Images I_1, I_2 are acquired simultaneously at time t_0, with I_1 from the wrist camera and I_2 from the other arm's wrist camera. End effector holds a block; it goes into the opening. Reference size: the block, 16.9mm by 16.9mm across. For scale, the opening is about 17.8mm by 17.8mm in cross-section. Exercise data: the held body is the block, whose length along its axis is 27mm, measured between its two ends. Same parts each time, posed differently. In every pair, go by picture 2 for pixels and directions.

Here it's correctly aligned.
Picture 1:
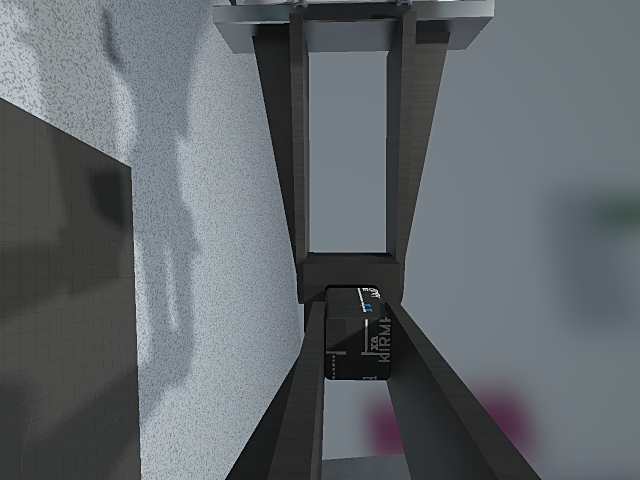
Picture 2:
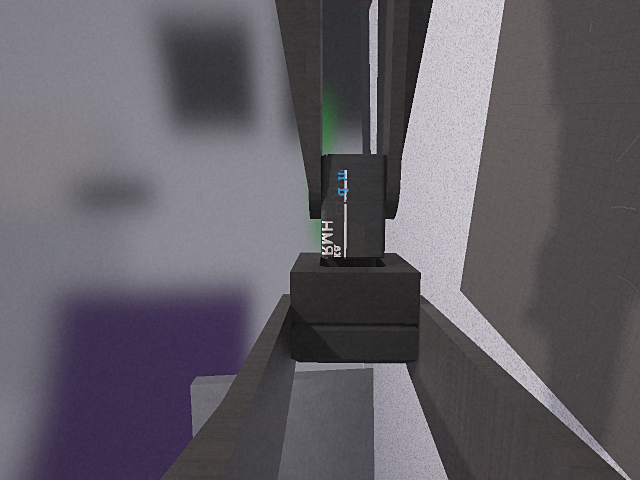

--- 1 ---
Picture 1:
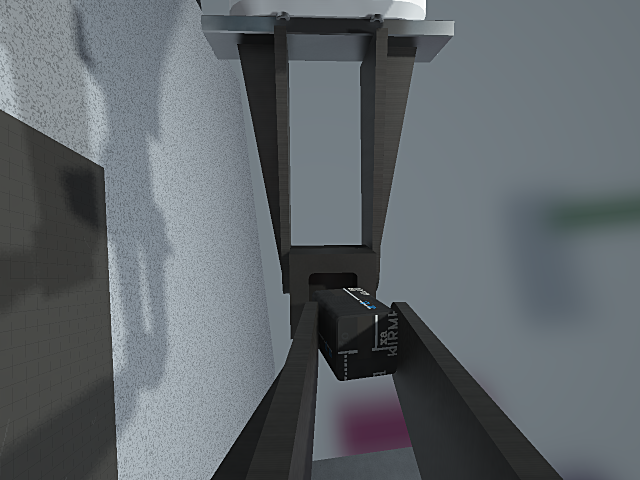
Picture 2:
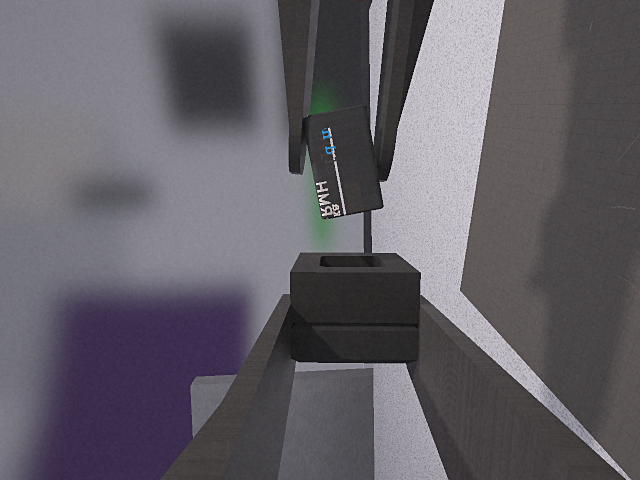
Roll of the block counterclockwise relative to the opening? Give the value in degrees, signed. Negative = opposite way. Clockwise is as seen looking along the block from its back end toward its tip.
0
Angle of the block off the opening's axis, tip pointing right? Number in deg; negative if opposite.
11
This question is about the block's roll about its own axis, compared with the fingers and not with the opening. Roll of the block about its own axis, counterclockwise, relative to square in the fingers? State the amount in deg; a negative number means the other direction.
0
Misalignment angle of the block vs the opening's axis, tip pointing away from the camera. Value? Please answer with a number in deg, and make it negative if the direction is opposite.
2
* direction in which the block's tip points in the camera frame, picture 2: [0.19, 0.97, 0.13]

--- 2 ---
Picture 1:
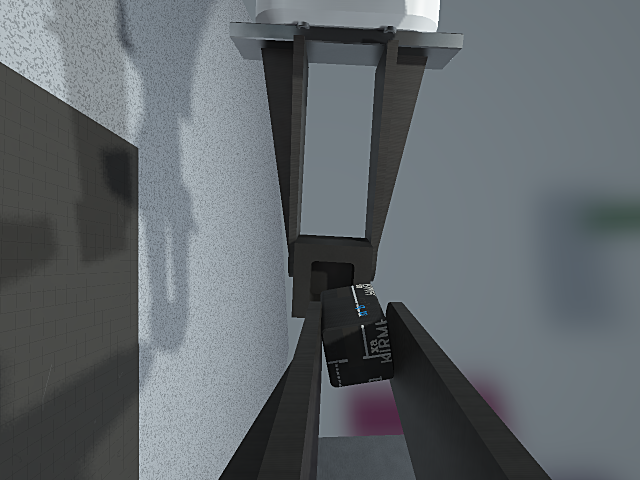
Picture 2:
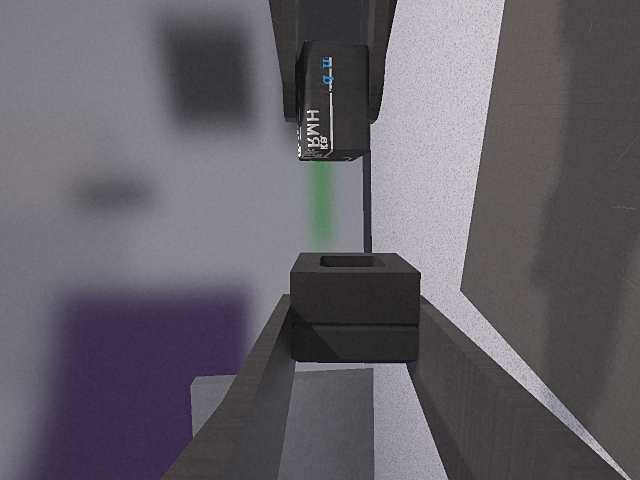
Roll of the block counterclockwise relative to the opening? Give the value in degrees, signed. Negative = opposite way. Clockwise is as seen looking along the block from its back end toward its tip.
13
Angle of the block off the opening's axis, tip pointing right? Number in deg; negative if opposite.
1
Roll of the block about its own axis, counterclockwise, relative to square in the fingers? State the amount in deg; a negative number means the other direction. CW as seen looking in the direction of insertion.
10
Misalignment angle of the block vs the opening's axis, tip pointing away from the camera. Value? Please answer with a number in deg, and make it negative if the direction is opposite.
-3
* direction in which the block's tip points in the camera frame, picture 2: [0.02, 1.00, 0.07]

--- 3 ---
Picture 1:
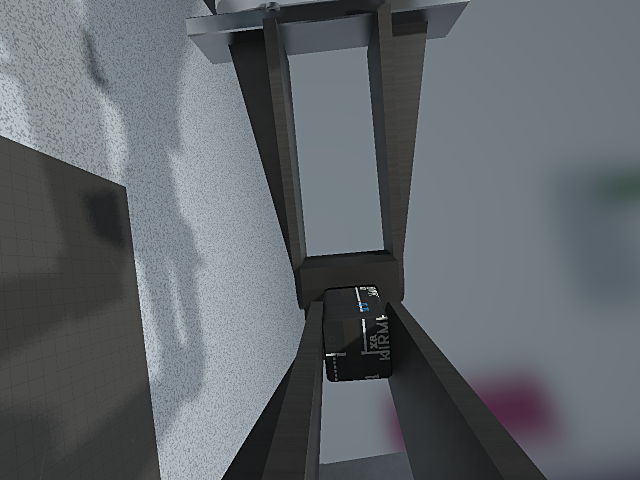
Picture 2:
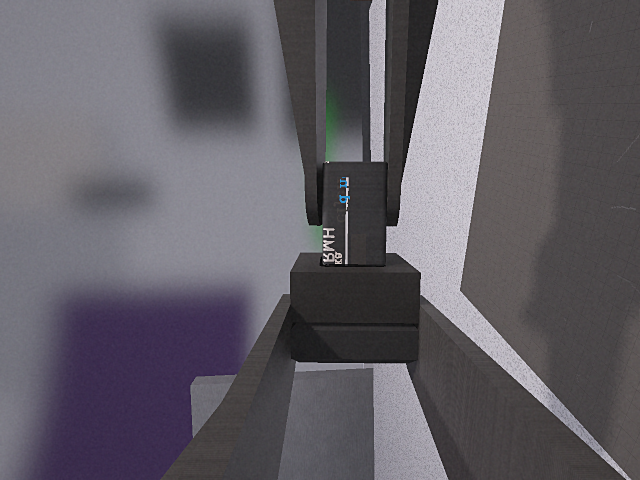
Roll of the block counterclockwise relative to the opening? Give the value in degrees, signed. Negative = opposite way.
0
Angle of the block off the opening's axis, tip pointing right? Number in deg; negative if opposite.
0
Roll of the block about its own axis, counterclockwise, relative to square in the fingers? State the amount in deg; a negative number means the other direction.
5
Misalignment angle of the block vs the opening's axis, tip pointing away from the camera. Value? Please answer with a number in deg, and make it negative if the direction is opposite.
0
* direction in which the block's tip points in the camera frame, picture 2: [0.00, 0.99, 0.11]
